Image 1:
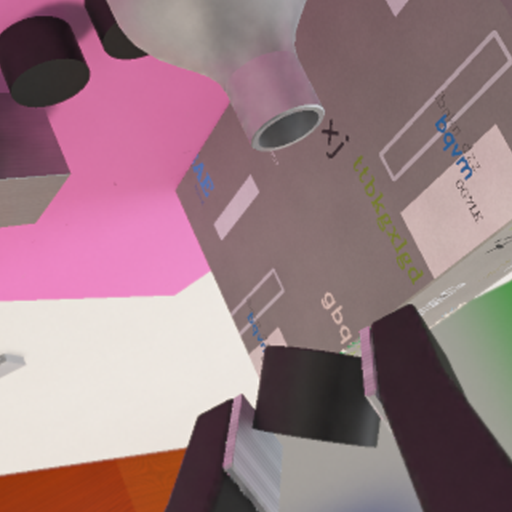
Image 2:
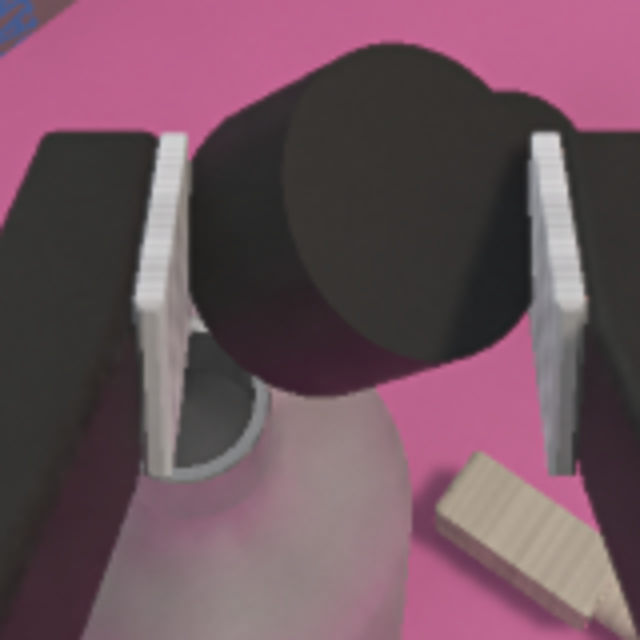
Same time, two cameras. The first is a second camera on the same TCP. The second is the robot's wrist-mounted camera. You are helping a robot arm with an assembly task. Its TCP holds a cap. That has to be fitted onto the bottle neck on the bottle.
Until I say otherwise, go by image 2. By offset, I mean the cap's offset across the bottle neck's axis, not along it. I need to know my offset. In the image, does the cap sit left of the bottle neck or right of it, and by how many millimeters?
Right of it, 10 mm

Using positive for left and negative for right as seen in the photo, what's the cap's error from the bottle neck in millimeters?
-10 mm

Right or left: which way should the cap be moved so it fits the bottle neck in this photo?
left

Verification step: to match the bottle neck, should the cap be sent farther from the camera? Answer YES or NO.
YES

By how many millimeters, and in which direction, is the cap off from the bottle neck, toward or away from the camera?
3 mm toward the camera

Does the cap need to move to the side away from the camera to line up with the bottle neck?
Yes

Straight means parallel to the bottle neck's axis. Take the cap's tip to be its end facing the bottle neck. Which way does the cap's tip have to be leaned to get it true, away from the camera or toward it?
Toward

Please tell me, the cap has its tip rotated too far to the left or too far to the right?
Too far to the left.

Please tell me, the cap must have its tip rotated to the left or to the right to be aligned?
To the right.

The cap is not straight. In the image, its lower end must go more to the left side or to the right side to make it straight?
right
